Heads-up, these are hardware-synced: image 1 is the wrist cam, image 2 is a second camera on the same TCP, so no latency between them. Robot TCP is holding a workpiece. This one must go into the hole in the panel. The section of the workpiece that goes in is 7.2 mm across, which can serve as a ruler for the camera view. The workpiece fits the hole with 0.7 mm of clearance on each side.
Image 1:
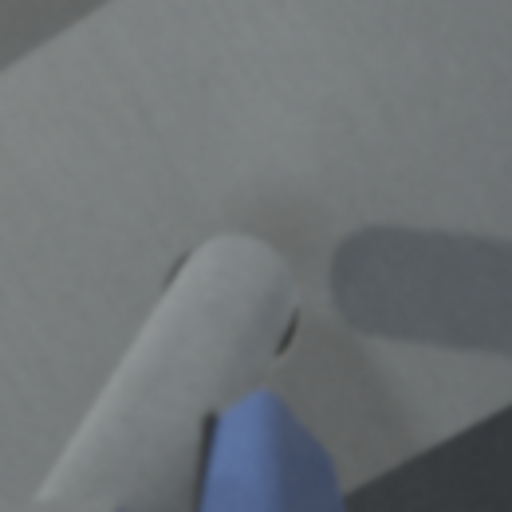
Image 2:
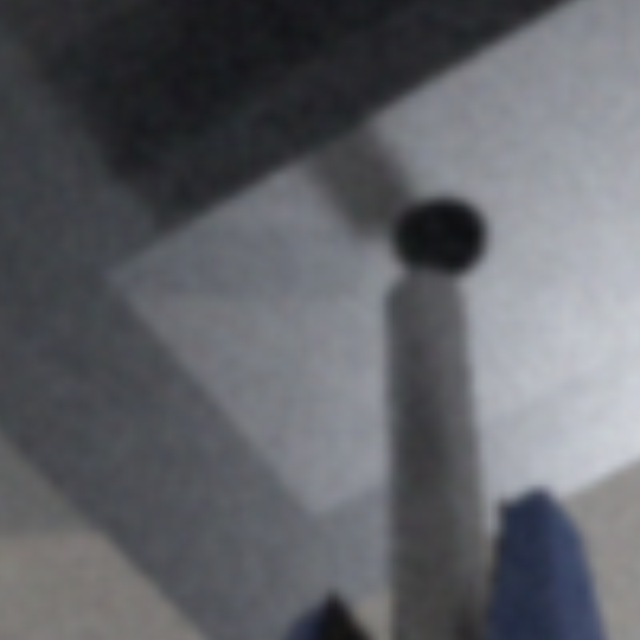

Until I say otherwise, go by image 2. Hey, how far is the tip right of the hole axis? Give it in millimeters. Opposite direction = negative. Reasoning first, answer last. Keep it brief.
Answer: Tip at (424, 305), hole at (440, 240)
Gap along the axis ≈ 6.0 mm
Pushed straight in, it lands at (416, 269)
Its miss has a component of 28.9 px left
Scale that way ≈ 11.25 px/mm
Offset = 28.9 / 11.25 = 2.6 mm
Answer: -2.6

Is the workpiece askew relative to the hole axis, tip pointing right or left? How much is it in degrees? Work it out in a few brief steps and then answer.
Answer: Tip at (424, 305)
30 mm back along its center line: (437, 527)
If it were straight, that would be at (473, 531)
The difference has a component of 34.0 px left
At about 13.89 px/mm, that's 34.0 / 13.89 = 2.4 mm
Its back end leans asin(2.4 / 30) = 5° that way, so its tip points right
Answer: right, 5°

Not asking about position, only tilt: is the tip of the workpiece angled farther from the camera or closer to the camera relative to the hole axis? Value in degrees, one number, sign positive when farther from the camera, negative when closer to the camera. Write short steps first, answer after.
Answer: Tip at (424, 305)
30 mm back along its center line: (437, 527)
If it were straight, that would be at (473, 531)
The difference has a component of 10.3 px closer to the camera
At about 10.5 px/mm, that's 10.3 / 10.5 = 1.0 mm
Its back end leans asin(1.0 / 30) = 2° that way, so its tip points farther from the camera
Answer: 2

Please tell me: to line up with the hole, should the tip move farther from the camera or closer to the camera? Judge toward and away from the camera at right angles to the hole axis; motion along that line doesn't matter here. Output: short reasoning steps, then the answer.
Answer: Image 2: tip at (424, 305), hole at (440, 240)
Image 1: tip at (237, 293), hole at (230, 310)
Let g be the gap along the axis, d the offset away from image 2's camera, and s the offset to the right in image 2
s ≈ -2.6 mm
In image 2 it looks 5.2 mm out along the axis: 0.53 g + 0.85 d + 0.01 s = 5.2
In image 1 it looks -1.0 mm out along the axis: 0.37 g - 0.55 d + 0.74 s = -1.0
Solving: g = 6.0 mm, d = 2.4 mm
Answer: closer

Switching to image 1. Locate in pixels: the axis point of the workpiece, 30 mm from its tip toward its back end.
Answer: (139, 472)

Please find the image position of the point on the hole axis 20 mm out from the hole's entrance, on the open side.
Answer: (141, 412)

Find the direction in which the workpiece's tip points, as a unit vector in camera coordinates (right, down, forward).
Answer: [0.16, -0.24, 0.96]

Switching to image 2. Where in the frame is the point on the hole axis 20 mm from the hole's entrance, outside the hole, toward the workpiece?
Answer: (471, 370)

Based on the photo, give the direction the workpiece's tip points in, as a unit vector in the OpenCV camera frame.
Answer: [-0.07, -0.54, 0.84]

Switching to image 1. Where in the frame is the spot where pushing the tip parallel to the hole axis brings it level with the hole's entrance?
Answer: (260, 266)

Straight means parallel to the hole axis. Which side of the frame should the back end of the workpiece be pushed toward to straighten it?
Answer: Left
